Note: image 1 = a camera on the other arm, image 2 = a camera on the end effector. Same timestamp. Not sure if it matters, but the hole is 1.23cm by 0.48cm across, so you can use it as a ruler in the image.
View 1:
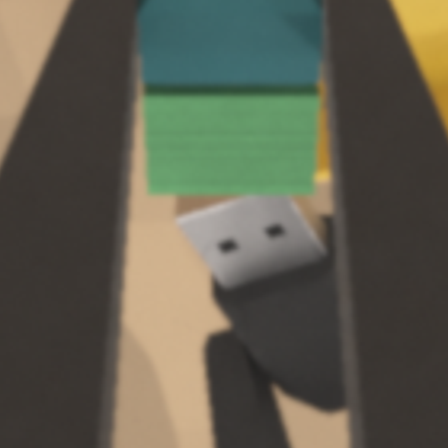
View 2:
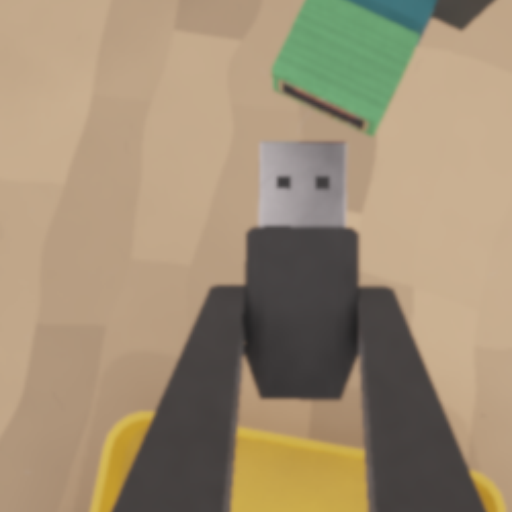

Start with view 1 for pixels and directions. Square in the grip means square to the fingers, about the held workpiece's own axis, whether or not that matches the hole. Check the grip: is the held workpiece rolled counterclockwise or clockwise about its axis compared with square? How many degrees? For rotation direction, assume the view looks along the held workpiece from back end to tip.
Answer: 0°
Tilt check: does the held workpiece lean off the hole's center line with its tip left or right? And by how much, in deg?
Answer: left, 25°
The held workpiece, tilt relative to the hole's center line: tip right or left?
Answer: left
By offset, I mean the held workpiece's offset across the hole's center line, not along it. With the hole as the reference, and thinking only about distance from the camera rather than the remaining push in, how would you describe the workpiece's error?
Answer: Further from the camera than the target
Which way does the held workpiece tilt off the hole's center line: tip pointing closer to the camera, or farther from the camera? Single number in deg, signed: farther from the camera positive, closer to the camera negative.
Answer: -1
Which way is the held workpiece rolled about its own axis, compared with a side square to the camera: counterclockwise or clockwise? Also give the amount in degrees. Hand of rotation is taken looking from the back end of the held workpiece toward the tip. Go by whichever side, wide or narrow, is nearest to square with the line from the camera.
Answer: counterclockwise, 24°
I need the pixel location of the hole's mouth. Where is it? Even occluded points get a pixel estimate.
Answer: (231, 167)
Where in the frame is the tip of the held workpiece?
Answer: (227, 187)
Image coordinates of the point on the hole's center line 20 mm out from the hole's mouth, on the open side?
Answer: (231, 302)
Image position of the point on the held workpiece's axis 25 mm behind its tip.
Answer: (323, 329)
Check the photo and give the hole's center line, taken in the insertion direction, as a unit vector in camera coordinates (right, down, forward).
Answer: [0.00, -0.76, -0.65]
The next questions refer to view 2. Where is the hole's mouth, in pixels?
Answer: (323, 106)
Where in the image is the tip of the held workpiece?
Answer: (303, 144)
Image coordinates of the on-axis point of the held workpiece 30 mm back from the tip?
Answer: (301, 360)
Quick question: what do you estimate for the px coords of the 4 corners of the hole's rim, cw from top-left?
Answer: (282, 81), (364, 120), (362, 129), (282, 92)
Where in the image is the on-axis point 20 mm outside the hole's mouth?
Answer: (259, 237)
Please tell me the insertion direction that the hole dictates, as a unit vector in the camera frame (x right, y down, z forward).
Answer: [0.43, -0.90, 0.03]
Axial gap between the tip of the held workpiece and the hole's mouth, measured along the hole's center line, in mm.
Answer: 5 mm
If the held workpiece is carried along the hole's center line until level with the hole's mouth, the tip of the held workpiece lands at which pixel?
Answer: (320, 110)
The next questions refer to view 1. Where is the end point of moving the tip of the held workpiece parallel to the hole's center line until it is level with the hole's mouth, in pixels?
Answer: (227, 148)
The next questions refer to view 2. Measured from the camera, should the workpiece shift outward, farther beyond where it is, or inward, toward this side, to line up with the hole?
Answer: Inward
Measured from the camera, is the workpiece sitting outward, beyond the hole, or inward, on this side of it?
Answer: Outward
